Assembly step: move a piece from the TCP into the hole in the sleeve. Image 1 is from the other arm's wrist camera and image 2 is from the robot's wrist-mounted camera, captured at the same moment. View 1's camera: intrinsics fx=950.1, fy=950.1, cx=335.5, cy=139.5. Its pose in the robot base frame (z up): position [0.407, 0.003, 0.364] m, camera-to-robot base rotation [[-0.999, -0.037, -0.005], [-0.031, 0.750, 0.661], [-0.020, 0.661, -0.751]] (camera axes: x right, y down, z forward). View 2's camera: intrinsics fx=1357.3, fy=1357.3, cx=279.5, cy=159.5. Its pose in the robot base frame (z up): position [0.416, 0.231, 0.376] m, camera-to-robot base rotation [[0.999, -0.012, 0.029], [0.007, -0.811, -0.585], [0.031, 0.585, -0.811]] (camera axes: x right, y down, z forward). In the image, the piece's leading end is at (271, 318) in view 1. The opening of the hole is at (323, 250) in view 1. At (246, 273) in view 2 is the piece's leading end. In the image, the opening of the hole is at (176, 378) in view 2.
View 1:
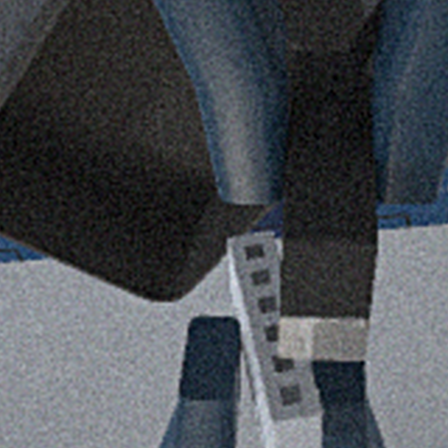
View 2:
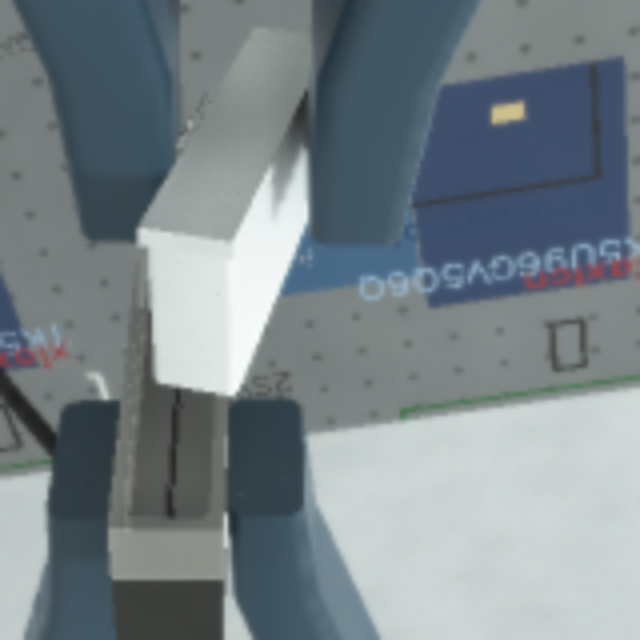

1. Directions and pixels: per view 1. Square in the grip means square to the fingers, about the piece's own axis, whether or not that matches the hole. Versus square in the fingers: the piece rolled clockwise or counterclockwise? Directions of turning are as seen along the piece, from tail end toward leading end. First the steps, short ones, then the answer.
Across its leading end, its midline runs from (247, 323) to (295, 313)
Square in the fingers, that would run from (246, 317) to (296, 318)
So it's rolled about 15° clockwise
Final answer: clockwise
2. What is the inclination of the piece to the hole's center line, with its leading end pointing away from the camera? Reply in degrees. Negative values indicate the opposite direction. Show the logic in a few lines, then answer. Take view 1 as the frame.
Leading end at (271, 318)
10 mm back along its center line: (272, 351)
If it were straight, that would be at (271, 355)
The difference has a component of 3.8 px farther from the camera
At about 4.56 px/mm, that's 3.8 / 4.56 = 0.8 mm
Its tail end leans asin(0.8 / 10) = 5° that way, so its leading end points closer to the camera
Final answer: -5
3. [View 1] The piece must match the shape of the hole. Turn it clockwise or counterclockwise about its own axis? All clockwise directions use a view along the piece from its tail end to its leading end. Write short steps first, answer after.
Across its leading end, its midline runs from (247, 323) to (295, 313)
Matched to the hole, that would run from (246, 317) to (296, 318)
So it's rolled about 15° clockwise
Final answer: counterclockwise
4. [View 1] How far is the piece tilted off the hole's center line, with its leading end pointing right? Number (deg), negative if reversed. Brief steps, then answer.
Leading end at (271, 318)
10 mm back along its center line: (272, 351)
If it were straight, that would be at (271, 355)
The difference has a component of 1.4 px right
At about 5.65 px/mm, that's 1.4 / 5.65 = 0.2 mm
Its tail end leans asin(0.2 / 10) = 1° that way, so its leading end points left
Final answer: -1
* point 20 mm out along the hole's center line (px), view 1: (318, 331)
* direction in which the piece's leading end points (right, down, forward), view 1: [0.03, -0.72, -0.70]
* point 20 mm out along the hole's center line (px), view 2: (172, 250)
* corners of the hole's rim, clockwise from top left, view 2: (147, 263), (219, 264), (210, 517), (123, 516)
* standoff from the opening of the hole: 16.9 mm
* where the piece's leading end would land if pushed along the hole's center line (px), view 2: (244, 379)
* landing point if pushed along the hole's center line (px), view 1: (272, 248)
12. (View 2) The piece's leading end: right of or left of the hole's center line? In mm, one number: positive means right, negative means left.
8.1
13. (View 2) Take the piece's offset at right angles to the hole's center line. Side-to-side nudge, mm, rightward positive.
-8.1 mm
